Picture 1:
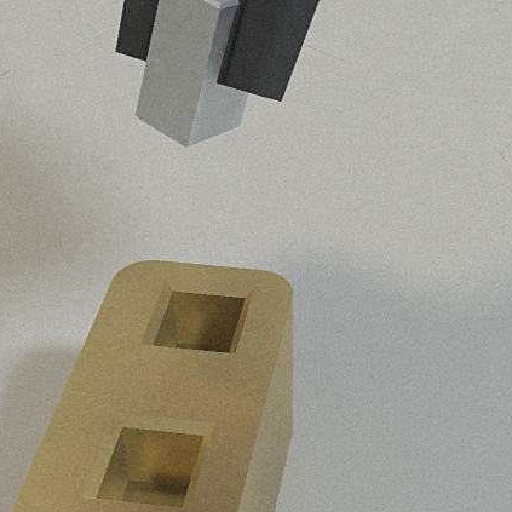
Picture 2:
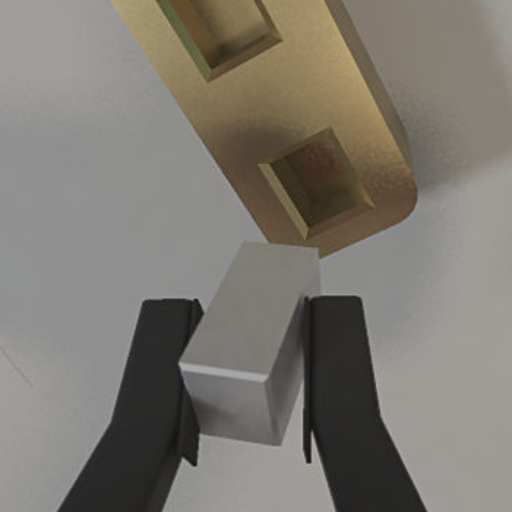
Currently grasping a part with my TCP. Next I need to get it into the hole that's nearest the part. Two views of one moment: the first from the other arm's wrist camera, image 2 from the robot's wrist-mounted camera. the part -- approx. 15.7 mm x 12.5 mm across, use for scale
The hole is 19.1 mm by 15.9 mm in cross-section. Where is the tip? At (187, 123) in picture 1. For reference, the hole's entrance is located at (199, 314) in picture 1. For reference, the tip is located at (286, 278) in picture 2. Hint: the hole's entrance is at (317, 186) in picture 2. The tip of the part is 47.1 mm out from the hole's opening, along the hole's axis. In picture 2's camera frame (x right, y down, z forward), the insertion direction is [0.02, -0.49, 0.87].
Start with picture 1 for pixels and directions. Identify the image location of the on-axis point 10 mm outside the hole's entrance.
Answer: (197, 276)
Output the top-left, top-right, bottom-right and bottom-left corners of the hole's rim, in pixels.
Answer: (172, 284), (245, 291), (228, 347), (151, 339)
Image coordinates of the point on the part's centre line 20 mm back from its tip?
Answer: (211, 24)
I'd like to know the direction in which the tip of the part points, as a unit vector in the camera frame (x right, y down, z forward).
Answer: [-0.26, 0.77, 0.58]
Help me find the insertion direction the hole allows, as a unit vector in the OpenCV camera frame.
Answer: [-0.01, 0.76, 0.64]
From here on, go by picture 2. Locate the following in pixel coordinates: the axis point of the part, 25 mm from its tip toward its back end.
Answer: (237, 394)
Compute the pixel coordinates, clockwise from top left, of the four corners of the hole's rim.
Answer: (267, 166), (327, 136), (365, 204), (307, 231)
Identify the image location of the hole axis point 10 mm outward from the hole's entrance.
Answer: (314, 203)
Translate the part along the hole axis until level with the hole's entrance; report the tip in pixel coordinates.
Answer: (308, 176)
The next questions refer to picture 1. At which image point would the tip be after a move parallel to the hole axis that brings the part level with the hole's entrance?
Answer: (199, 323)
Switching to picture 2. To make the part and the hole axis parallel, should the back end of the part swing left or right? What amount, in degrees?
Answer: right, 7°
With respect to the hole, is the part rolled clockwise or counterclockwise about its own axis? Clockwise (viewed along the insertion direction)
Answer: clockwise
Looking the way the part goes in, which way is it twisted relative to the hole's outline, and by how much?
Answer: Clockwise, 27°
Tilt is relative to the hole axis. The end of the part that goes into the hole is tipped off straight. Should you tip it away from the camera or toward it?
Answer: away
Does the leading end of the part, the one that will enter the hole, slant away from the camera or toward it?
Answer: toward
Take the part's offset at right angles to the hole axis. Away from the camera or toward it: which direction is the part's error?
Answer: Toward the camera.
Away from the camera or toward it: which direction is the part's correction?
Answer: Away from the camera.
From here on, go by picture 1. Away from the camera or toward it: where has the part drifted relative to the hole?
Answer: Toward it
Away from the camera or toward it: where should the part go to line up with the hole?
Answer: Away from it
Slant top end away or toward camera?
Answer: toward
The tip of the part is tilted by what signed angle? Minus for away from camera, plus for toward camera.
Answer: +2°
